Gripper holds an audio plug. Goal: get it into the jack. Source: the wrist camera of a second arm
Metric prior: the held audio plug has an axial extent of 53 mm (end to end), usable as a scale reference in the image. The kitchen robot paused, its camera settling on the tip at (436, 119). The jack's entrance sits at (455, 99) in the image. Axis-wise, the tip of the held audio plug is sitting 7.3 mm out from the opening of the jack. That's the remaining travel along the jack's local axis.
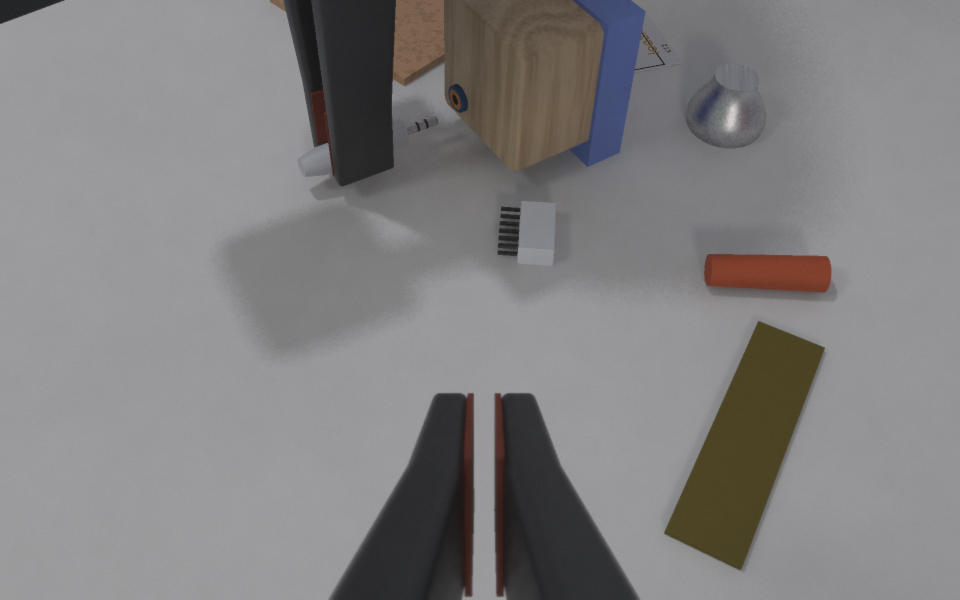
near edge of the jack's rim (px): (457, 98)
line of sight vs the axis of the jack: 65°
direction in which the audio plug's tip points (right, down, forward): [0.86, -0.38, 0.33]
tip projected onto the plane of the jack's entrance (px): (453, 113)
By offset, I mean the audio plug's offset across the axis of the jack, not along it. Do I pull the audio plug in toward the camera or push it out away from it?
Pull it in toward the camera, 5.8 mm.
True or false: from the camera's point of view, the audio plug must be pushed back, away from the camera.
False
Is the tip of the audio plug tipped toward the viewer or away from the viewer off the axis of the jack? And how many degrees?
toward, 2°
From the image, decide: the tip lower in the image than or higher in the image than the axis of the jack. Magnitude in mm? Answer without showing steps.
lower, 4.3 mm
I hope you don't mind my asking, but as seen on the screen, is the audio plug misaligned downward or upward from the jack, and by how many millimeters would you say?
Downward, 4.3 mm
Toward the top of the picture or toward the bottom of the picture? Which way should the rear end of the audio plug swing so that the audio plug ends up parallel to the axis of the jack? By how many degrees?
down, 2°
